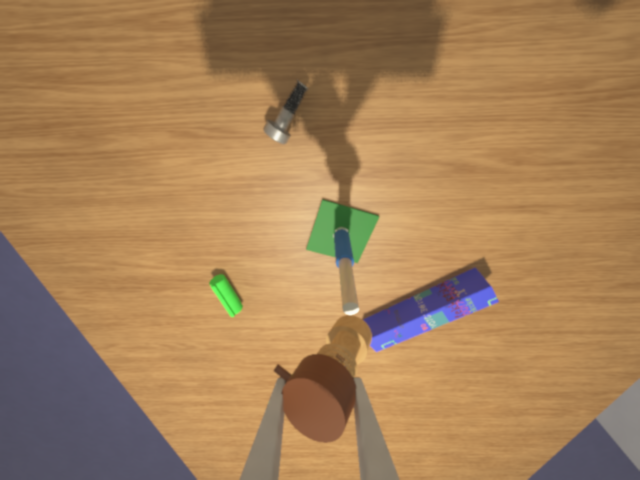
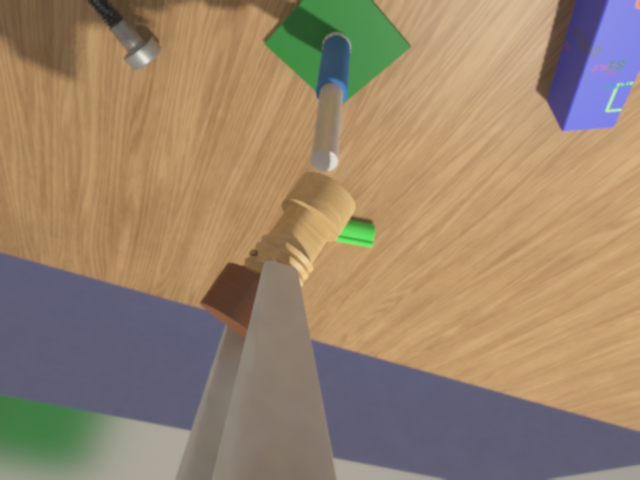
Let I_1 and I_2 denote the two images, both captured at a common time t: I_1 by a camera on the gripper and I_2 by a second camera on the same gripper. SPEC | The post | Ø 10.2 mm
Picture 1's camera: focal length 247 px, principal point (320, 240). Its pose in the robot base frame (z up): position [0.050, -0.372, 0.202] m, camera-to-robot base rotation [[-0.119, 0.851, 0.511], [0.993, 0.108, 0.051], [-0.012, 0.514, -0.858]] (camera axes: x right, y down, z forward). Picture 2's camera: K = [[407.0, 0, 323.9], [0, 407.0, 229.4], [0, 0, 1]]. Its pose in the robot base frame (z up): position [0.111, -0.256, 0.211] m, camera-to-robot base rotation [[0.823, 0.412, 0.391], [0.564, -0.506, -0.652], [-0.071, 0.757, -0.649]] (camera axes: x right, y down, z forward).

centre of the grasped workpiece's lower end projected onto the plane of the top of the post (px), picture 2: (330, 164)
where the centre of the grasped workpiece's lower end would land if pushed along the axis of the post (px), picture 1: (350, 311)
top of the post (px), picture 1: (350, 308)
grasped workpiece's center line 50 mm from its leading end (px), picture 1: (315, 403)
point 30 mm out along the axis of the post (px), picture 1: (356, 353)
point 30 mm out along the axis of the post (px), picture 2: (317, 221)
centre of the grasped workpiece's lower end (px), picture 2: (327, 193)

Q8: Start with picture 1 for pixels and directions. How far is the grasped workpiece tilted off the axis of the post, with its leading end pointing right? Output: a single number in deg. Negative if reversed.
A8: +20
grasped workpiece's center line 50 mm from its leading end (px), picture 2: (243, 317)
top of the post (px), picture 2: (324, 160)
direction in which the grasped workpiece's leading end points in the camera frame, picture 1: [0.40, -0.19, 0.90]

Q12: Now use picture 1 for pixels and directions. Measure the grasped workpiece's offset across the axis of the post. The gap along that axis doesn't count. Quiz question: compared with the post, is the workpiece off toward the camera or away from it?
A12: Away from it

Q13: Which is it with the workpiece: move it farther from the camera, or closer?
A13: Move it closer to the camera, 2.8 mm.

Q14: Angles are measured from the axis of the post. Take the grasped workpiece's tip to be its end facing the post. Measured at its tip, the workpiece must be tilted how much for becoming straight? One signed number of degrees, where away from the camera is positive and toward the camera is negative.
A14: -22°

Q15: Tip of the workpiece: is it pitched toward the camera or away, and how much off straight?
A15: Away, 22°
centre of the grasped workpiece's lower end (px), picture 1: (352, 333)
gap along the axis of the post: 1.56 cm

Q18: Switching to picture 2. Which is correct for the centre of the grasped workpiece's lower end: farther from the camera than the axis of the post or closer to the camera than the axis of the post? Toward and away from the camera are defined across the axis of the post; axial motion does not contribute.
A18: farther

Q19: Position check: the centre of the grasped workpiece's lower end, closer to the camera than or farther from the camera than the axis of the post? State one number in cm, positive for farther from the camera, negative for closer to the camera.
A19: +0.13
